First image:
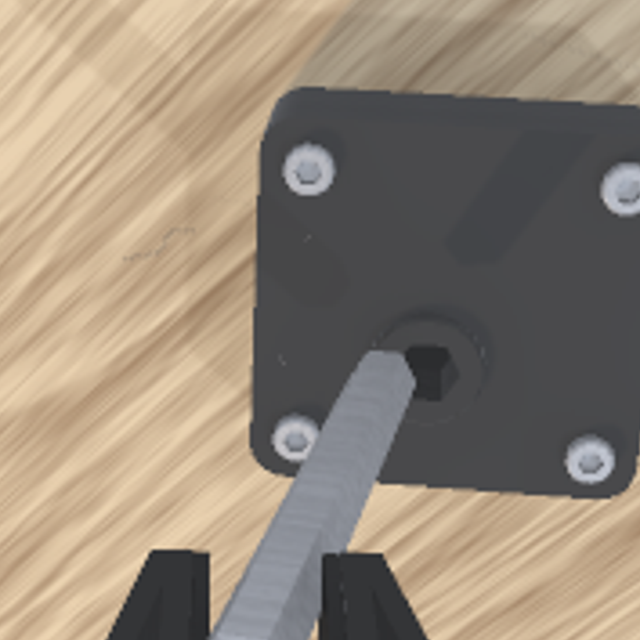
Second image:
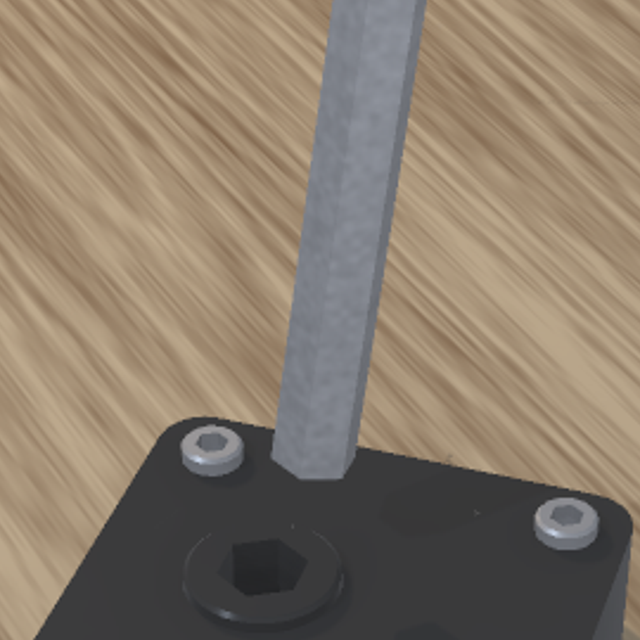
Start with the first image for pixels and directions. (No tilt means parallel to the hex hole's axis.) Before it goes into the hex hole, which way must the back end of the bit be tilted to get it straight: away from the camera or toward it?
The back end must be tilted 6° away from the camera.

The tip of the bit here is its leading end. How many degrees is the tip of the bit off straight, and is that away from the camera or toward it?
6°, away from the camera

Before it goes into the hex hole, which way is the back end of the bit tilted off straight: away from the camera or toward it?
The back end is tilted 6° toward the camera.

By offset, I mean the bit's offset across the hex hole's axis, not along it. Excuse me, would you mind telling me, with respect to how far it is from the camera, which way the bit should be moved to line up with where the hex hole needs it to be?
Farther from the camera

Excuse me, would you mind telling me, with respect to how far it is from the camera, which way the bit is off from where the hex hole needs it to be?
Too near the camera

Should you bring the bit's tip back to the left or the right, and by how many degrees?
The left, 7°

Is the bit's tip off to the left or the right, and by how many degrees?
The right, 7°

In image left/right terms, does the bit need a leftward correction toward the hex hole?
No
